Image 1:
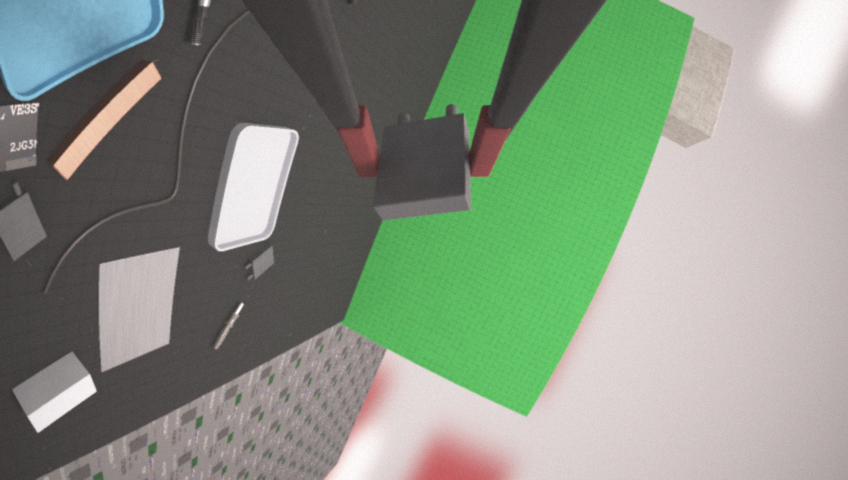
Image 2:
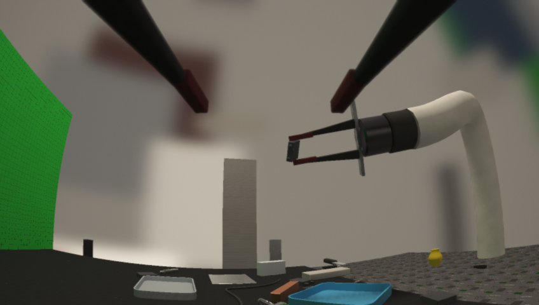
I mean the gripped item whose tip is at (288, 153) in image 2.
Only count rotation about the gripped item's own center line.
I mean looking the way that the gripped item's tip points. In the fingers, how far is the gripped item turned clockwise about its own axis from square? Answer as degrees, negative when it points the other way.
-16.1

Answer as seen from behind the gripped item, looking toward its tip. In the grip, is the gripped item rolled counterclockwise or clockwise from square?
counterclockwise

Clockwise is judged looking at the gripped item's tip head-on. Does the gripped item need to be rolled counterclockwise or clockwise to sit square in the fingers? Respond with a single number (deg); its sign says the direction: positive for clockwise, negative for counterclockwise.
-16.1
